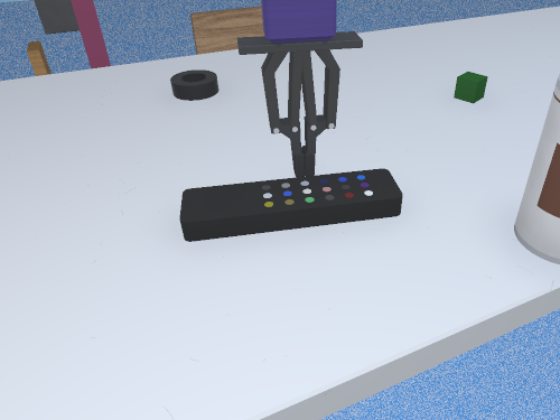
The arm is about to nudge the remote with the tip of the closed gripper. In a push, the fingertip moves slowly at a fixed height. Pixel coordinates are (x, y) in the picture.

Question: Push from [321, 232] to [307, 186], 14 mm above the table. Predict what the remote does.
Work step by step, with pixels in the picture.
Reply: In the picture, it goes mostly up.
The center of mass is at [293, 202]. Projected to the push's height, it's at [292, 197].
The push's line passes right of the center of mass.
Pushing up, right of the center of mass, turns it counterclockwise.
Answer: It slides, and turns counterclockwise by about 25° (seen from above).
